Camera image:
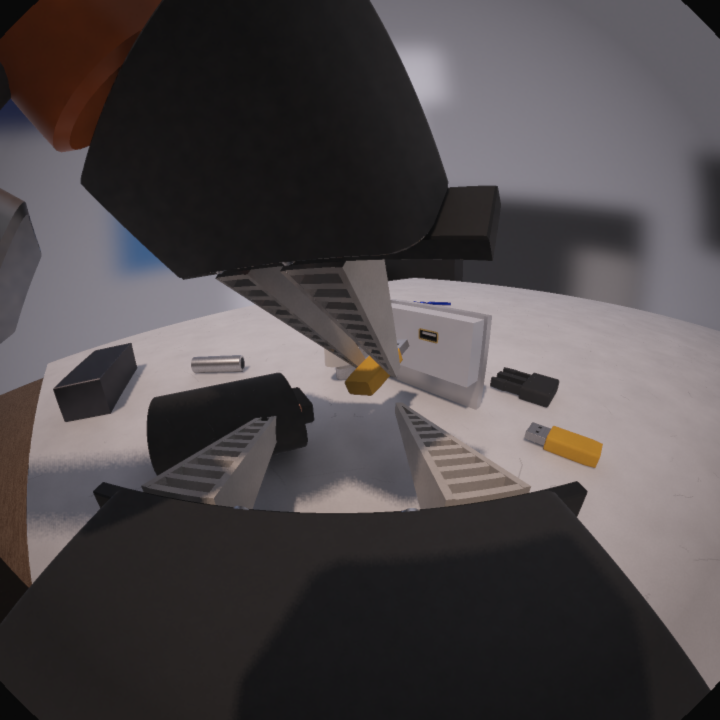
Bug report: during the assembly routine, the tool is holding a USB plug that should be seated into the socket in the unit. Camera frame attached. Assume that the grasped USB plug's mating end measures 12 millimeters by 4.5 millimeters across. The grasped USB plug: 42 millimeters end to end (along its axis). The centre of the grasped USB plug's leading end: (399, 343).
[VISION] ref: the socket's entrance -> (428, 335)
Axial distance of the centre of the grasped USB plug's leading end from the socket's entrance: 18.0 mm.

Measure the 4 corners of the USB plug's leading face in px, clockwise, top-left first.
(389, 340), (407, 338), (409, 346), (391, 347)
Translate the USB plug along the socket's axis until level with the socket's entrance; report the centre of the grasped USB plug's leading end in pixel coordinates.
(419, 337)
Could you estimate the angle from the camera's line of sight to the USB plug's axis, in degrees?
41 degrees
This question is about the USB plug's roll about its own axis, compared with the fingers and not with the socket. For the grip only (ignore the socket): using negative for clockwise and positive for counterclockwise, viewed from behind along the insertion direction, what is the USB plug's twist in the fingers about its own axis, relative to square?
11°
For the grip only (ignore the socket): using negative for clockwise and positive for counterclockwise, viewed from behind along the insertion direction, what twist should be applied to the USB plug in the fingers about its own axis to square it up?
-11°
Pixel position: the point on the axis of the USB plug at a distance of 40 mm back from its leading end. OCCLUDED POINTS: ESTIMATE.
(360, 385)
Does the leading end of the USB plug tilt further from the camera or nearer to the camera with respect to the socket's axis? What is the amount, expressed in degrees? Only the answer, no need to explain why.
further, 7 degrees
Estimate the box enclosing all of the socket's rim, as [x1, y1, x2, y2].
[419, 329, 437, 342]
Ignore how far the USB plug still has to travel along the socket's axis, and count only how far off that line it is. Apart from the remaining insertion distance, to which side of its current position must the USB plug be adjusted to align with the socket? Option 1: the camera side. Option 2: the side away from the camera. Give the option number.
1
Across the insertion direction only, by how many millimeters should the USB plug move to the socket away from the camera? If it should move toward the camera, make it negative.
-6.8 mm
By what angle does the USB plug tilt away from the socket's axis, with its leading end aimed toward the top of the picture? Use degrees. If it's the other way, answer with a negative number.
20
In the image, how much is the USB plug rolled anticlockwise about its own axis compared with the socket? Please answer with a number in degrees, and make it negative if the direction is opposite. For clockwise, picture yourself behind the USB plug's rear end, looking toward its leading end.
11
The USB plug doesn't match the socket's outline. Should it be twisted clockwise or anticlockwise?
clockwise
